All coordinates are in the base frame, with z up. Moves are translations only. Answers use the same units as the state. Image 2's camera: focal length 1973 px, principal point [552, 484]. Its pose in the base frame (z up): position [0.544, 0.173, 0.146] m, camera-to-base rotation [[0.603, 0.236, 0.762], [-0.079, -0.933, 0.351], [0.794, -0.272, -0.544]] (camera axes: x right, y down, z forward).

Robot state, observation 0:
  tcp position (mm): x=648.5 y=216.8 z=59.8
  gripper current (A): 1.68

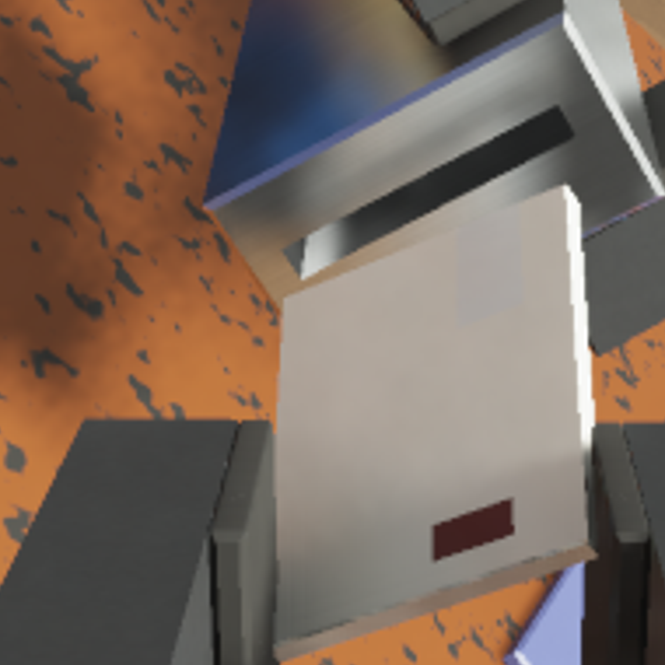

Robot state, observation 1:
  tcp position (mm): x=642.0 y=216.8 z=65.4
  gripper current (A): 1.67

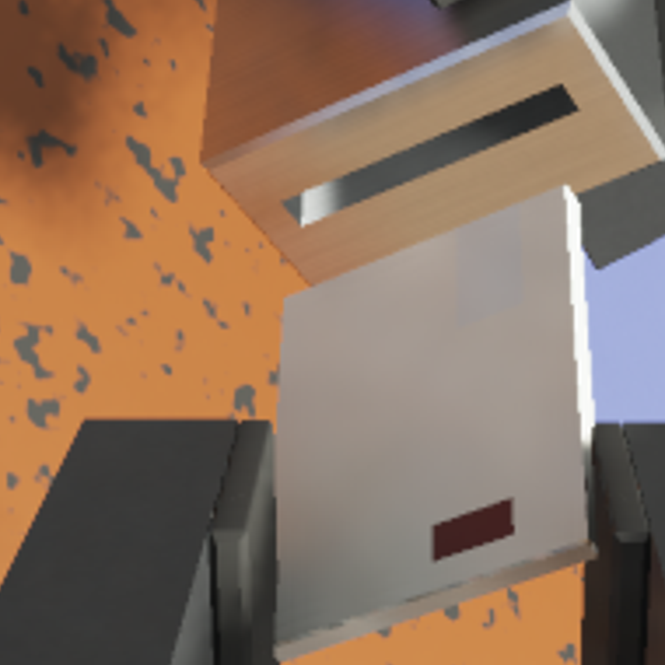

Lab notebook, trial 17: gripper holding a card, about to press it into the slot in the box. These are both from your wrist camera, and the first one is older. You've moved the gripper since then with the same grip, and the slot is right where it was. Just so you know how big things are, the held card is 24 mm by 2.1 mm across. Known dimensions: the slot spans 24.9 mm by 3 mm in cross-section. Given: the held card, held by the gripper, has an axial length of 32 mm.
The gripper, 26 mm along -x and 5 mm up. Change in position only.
x=-26.0 y=0.0 z=5.0
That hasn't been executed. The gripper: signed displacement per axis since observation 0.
x=-6.5 y=0.0 z=5.6
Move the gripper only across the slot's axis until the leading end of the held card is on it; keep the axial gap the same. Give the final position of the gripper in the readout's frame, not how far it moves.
x=641.8 y=216.8 z=65.4
